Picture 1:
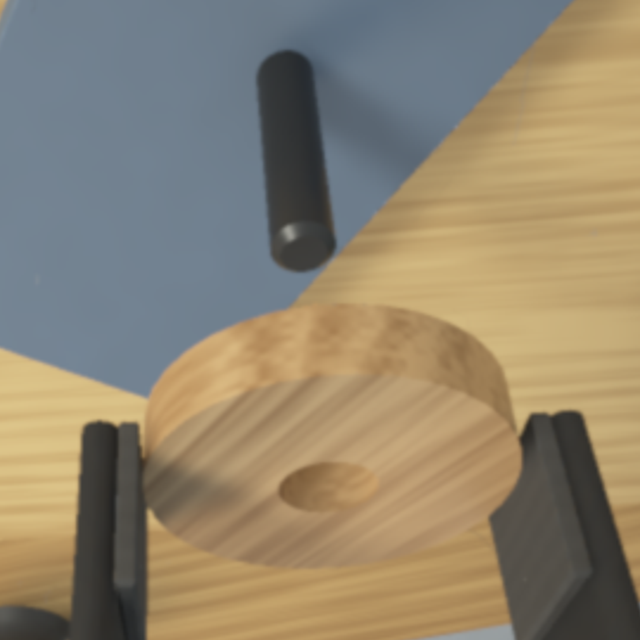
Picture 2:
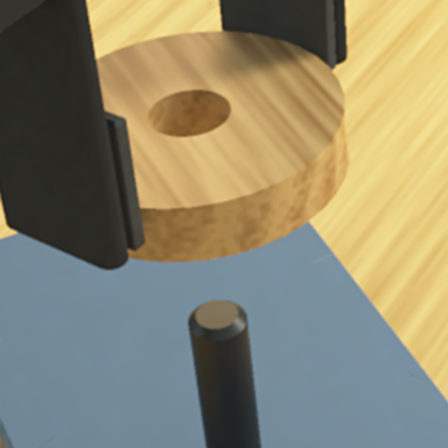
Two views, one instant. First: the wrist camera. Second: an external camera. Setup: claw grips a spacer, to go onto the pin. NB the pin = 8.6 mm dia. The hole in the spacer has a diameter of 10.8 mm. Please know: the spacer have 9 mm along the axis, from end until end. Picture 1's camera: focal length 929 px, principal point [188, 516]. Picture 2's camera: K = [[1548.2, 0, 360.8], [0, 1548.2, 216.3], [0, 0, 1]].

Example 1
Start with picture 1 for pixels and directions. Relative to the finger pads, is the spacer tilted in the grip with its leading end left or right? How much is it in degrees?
1° right
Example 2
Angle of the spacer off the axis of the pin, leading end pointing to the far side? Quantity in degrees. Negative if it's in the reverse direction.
-2
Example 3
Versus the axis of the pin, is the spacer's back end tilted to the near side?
No
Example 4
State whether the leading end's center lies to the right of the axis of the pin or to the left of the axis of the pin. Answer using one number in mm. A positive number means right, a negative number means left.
0.0
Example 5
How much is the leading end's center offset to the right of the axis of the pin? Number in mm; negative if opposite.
0.0
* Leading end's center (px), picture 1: [322, 423]
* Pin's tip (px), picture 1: [303, 254]
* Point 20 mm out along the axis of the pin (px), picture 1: [316, 375]
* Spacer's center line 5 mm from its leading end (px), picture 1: [325, 460]
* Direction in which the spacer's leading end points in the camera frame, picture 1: [0.00, -0.88, 0.48]
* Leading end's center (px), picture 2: [197, 166]
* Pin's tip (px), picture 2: [216, 314]
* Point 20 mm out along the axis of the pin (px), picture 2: [203, 206]
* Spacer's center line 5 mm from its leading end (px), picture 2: [193, 135]
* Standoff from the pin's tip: 26.9 mm
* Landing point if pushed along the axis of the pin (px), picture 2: [216, 314]
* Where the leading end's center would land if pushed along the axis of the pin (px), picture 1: [304, 254]
